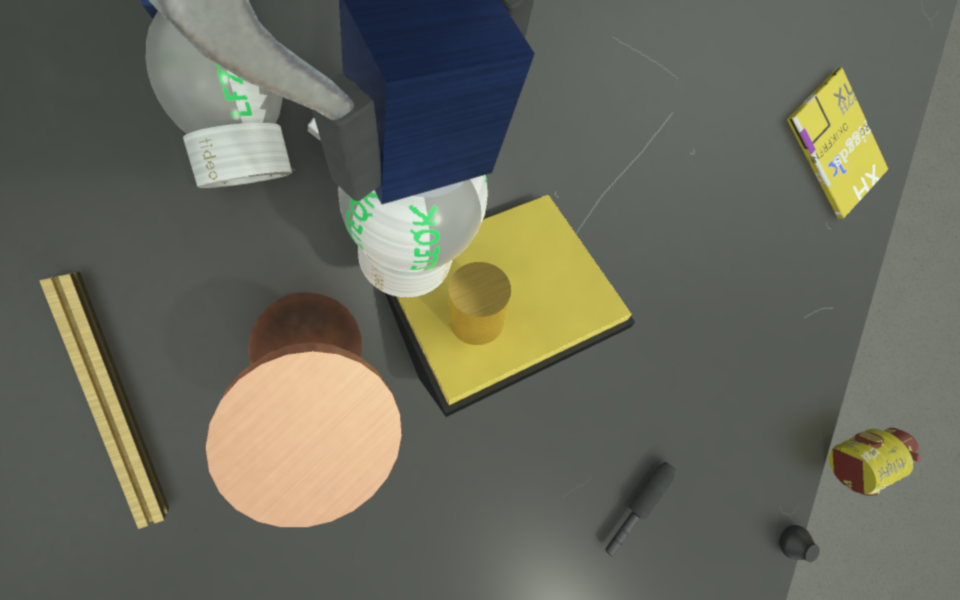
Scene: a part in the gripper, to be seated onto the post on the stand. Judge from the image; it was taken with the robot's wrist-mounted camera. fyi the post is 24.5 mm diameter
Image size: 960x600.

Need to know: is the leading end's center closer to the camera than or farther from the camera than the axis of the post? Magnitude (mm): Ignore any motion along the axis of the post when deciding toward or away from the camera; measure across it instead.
11.7 mm farther
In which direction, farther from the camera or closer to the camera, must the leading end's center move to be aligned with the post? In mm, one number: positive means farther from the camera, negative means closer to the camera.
-11.7
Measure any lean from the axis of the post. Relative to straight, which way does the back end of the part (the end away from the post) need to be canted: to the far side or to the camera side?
Far side
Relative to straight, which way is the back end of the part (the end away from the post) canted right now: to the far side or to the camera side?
Camera side
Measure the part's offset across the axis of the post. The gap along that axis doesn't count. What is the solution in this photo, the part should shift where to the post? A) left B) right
B
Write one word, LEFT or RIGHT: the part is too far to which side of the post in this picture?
LEFT
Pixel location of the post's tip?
(480, 288)
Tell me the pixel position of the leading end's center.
(405, 255)
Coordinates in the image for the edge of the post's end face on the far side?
(478, 261)
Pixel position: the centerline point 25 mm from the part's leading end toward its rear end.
(410, 221)
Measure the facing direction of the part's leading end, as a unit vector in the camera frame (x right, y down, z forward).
[-0.20, 0.40, 0.89]
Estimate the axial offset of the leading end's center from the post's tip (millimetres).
6.7
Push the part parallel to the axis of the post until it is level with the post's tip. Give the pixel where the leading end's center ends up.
(406, 264)
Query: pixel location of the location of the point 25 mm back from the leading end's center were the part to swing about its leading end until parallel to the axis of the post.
(399, 216)
